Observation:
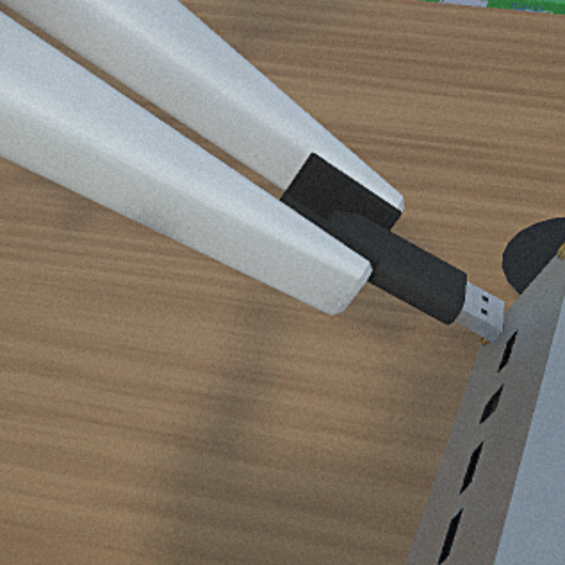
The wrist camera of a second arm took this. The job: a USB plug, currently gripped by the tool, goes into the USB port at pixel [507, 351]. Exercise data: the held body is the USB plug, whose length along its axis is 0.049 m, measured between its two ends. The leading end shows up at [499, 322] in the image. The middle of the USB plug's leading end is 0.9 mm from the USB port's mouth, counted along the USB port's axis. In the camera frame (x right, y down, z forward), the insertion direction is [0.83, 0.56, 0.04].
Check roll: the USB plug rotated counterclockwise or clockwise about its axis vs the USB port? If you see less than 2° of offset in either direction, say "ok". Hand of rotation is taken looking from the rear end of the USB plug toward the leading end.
counterclockwise

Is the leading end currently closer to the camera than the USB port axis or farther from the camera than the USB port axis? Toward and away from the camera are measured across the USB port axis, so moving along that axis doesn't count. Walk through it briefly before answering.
Leading end at [499, 322], USB port at [507, 351]
Gap along the axis ≈ 0.9 mm
Pushed straight in, it lands at [502, 324]
Its miss has a component of 18.9 px farther from the camera
Scale that way ≈ 0.9 px/mm
Offset = 18.9 / 0.9 = 21.0 mm
=> farther

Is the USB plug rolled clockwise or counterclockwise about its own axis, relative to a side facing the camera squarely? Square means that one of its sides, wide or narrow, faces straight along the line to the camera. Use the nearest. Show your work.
Across its leading end, its midline runs from [494, 328] to [504, 316]
Square to the camera, that would run from [495, 330] to [503, 314]
So it's rolled about 33° clockwise
=> clockwise

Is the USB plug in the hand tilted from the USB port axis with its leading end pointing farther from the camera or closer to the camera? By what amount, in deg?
farther, 6°
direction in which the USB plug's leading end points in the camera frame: [0.85, 0.50, 0.15]
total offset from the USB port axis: 21.5 mm
